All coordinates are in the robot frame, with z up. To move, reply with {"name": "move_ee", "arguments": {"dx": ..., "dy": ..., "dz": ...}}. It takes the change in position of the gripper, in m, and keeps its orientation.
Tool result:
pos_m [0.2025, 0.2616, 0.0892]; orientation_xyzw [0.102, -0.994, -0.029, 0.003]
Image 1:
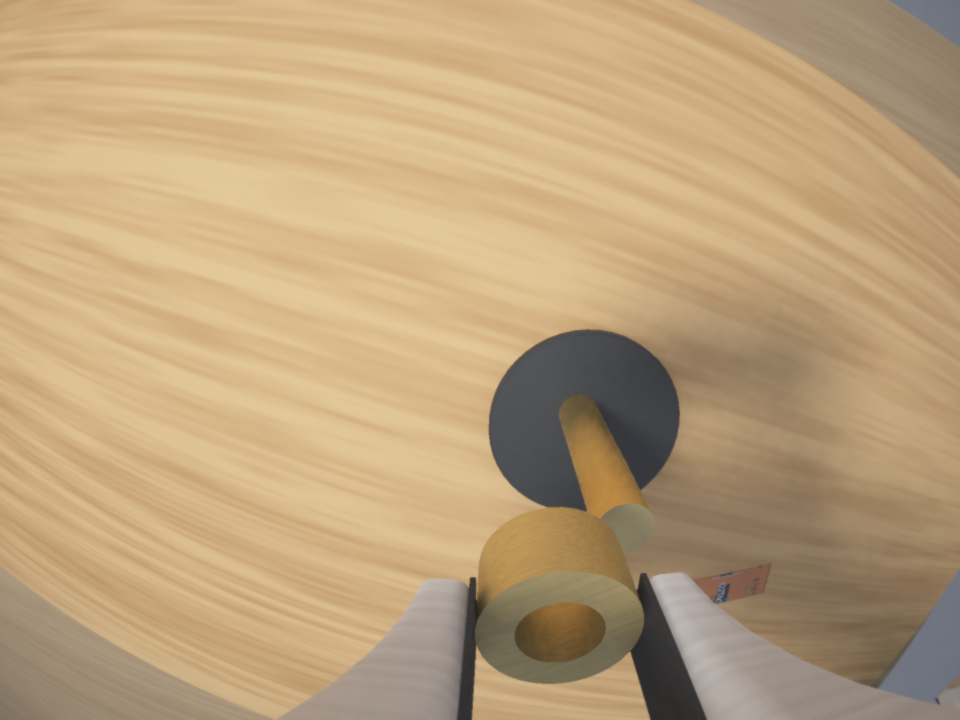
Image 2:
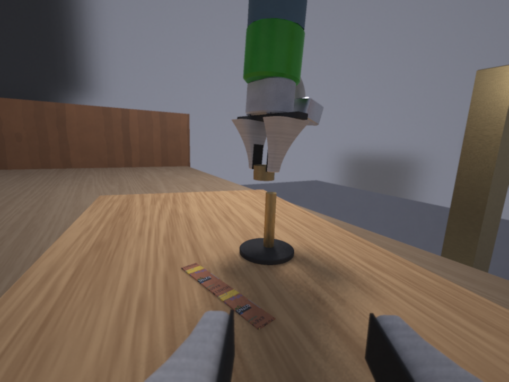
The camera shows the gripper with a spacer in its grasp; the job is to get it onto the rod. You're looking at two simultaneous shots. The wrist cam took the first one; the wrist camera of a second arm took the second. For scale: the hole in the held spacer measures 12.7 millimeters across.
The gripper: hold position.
{"name": "move_ee", "arguments": {"dx": 0.0000, "dy": 0.0000, "dz": 0.0000}}
